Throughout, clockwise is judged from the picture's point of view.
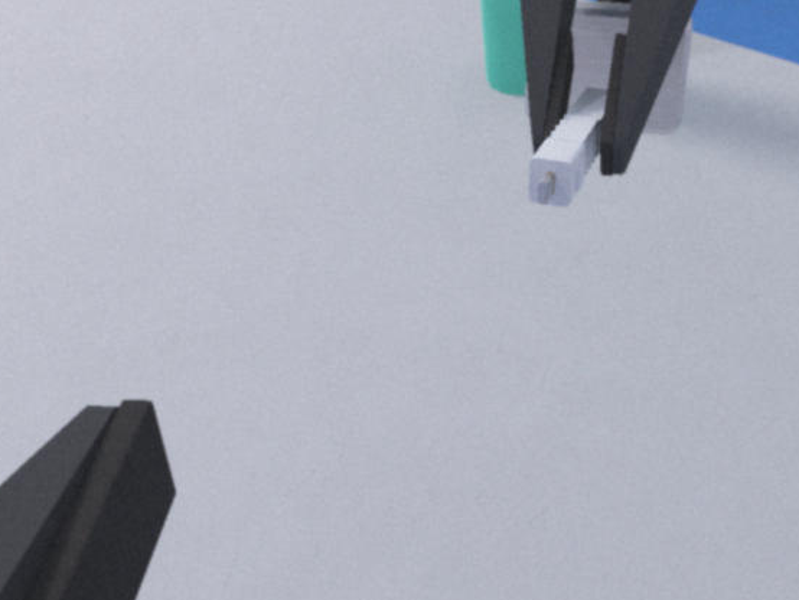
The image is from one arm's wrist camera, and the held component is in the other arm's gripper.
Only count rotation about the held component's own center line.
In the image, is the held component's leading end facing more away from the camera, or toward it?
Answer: Toward
